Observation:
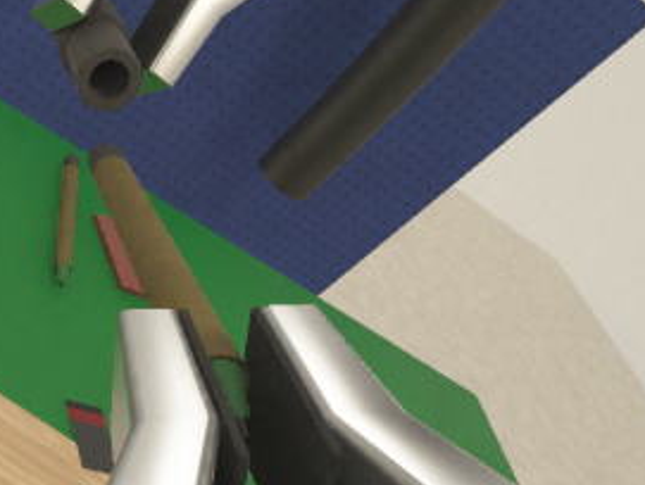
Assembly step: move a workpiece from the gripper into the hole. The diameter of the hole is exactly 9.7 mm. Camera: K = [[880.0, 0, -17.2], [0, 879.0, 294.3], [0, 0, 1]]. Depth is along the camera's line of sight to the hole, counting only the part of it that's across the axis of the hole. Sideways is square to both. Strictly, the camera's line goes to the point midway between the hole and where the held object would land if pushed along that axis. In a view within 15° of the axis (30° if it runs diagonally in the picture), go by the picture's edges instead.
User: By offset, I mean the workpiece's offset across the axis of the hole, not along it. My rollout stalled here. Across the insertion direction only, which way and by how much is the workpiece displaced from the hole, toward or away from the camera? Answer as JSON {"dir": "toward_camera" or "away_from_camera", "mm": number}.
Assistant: {"dir": "away_from_camera", "mm": 18.4}

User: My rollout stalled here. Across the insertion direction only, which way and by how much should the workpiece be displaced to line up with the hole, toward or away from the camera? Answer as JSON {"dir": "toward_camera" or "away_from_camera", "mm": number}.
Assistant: {"dir": "toward_camera", "mm": 18.4}

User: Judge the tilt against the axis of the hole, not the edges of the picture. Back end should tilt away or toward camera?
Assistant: away

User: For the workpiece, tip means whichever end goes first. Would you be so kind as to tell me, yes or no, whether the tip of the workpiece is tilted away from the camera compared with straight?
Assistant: Yes

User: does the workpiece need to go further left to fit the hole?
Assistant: no

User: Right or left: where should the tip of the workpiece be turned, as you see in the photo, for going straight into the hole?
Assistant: right
